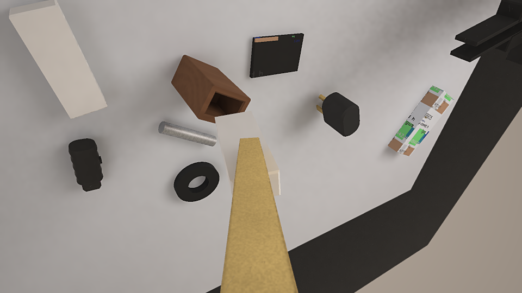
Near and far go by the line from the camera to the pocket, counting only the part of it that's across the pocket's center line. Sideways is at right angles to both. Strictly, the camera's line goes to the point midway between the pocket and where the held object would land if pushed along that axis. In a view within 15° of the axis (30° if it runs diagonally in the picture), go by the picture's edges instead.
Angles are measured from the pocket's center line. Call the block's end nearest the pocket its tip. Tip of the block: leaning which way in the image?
Right
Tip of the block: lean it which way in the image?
Left
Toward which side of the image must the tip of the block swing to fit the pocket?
Left
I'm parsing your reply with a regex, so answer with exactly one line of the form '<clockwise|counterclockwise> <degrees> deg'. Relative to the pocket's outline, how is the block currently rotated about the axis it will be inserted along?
counterclockwise 36 deg
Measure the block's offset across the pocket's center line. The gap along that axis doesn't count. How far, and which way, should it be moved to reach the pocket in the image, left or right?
2 mm right
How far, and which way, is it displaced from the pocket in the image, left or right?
2 mm left
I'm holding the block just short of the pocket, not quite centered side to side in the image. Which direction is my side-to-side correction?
Rightward.
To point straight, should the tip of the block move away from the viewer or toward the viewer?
toward
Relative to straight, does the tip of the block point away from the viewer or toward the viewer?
away
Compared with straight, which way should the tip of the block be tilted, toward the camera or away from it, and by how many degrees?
Toward the camera, 15°
